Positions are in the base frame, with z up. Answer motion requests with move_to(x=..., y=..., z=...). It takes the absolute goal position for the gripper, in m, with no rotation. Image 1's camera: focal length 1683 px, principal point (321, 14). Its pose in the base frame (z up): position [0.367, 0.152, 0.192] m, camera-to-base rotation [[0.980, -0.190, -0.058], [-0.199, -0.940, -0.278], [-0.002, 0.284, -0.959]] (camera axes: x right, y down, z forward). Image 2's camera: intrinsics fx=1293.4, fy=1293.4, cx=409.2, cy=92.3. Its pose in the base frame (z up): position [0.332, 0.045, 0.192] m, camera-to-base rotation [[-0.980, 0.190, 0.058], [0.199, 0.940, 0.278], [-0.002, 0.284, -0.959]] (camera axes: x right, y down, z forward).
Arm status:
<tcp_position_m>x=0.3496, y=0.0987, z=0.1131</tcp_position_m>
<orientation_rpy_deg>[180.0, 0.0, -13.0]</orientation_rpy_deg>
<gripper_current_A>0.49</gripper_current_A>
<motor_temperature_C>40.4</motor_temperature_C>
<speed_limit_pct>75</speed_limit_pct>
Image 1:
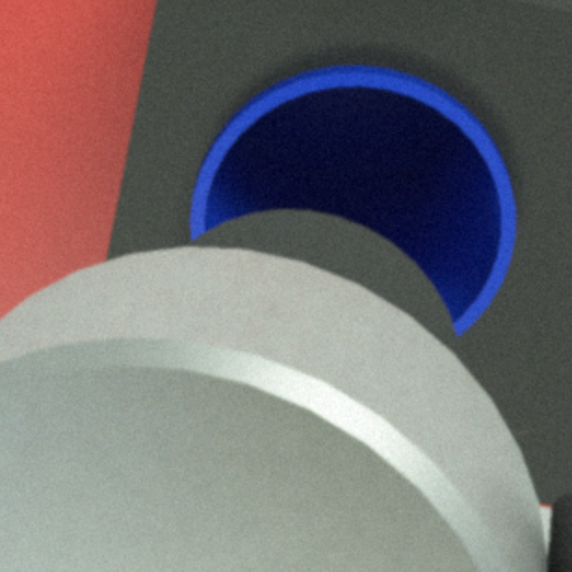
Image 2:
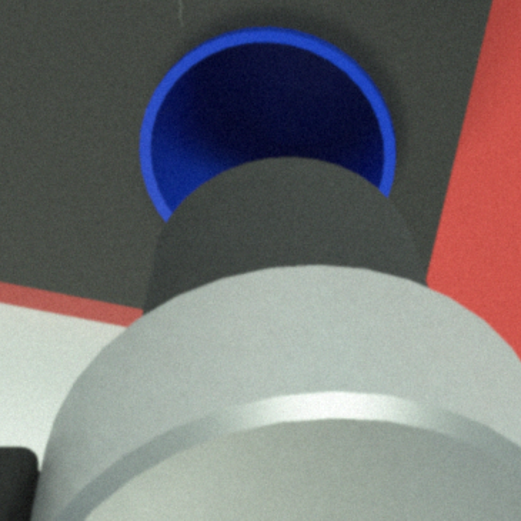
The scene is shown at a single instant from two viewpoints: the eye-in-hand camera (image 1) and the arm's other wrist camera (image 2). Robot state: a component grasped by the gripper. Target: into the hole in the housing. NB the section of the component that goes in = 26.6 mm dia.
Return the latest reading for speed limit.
75%
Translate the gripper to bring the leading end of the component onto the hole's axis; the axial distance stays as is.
move_to(x=0.3540, y=0.0963, z=0.1131)
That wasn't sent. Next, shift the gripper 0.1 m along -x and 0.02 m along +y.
move_to(x=0.2496, y=0.1187, z=0.1131)
